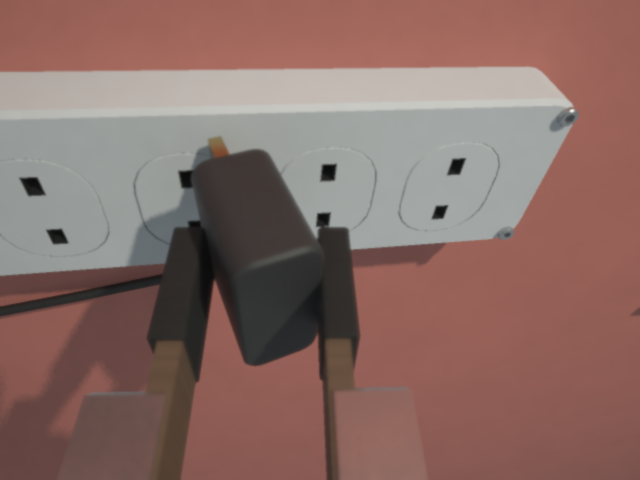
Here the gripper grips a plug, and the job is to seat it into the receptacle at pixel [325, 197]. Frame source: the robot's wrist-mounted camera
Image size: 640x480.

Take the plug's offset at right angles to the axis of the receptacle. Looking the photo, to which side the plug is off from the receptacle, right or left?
Left
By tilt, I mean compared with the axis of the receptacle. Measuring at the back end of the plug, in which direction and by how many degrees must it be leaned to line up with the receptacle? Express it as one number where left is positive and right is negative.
+14°
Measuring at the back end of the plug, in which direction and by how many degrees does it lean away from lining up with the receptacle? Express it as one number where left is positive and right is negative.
-14°
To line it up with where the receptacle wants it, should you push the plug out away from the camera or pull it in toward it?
Push out
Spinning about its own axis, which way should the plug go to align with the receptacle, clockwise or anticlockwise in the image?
It should go clockwise.
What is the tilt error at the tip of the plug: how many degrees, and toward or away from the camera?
3° toward the camera
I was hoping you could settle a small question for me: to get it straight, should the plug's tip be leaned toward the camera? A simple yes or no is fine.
No
